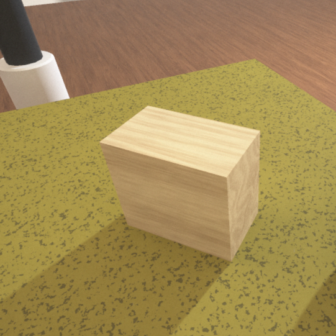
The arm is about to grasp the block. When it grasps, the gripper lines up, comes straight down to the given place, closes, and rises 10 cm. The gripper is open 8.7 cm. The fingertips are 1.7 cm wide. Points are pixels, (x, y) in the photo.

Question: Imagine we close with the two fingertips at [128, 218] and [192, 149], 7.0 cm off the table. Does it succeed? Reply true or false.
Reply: false
